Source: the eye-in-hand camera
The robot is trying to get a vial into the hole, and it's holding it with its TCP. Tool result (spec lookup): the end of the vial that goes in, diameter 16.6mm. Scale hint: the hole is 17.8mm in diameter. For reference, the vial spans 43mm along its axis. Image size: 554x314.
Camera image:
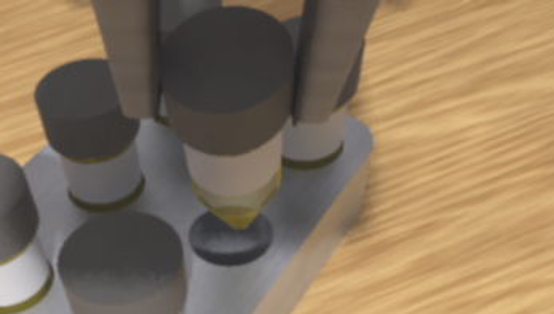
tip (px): (239, 221)
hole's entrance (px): (230, 234)
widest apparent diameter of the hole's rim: 85 px
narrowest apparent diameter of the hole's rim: 61 px
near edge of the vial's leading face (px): (240, 229)
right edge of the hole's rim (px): (273, 233)
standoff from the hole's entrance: 1.5 mm
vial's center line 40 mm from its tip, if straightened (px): (238, 28)
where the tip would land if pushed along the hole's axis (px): (239, 226)

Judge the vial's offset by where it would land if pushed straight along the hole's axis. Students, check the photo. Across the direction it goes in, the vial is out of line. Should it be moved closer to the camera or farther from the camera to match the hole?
Closer

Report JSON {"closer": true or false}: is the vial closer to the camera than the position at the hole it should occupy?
{"closer": false}

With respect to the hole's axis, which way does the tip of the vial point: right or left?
right

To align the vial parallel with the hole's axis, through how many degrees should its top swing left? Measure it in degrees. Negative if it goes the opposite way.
-3

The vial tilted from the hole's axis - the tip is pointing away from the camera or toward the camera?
away

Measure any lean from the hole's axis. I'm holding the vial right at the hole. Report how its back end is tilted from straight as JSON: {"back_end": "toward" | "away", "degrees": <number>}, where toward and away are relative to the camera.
{"back_end": "toward", "degrees": 14}
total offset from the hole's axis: 3.0 mm
